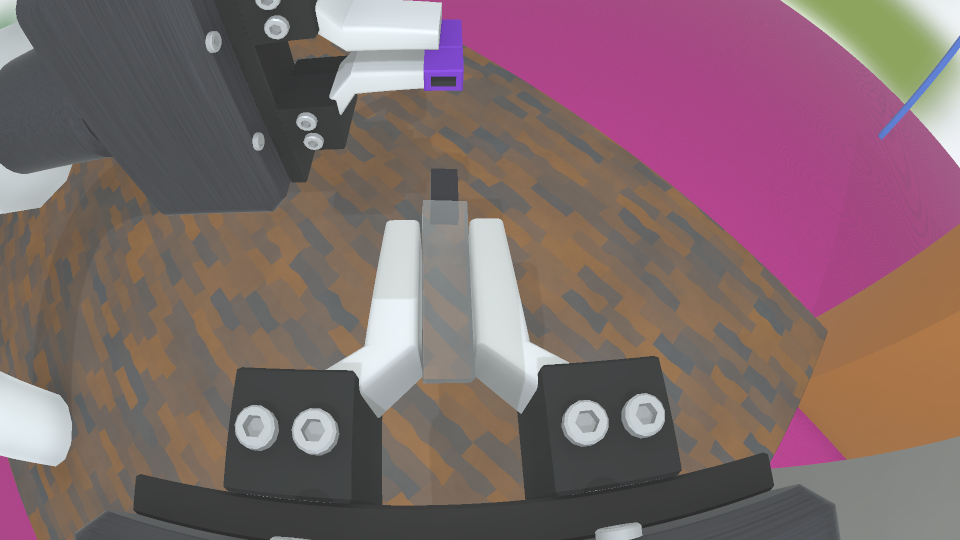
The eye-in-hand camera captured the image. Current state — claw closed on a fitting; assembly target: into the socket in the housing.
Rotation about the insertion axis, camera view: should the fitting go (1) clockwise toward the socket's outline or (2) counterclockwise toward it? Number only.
2

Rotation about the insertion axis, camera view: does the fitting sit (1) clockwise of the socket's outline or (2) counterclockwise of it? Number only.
1

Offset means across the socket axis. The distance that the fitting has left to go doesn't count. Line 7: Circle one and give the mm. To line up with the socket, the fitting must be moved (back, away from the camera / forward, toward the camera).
Forward, toward the camera, 4 mm

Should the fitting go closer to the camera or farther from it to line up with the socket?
Closer

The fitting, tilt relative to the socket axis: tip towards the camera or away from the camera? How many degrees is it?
2.6 degrees towards

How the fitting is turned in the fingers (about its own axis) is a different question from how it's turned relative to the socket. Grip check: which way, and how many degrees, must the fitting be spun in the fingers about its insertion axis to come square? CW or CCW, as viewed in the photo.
CCW 5.0°

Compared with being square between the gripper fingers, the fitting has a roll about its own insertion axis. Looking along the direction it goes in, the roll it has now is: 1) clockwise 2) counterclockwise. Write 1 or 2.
1
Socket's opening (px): (443, 81)
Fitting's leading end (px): (443, 172)
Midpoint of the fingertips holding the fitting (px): (444, 246)
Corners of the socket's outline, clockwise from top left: (430, 76), (456, 76), (456, 86), (431, 86)
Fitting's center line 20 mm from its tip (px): (445, 264)
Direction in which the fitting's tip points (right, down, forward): [-0.05, -0.92, 0.39]
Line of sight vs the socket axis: 38.9 degrees
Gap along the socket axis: 24 mm
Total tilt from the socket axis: 2.6 degrees
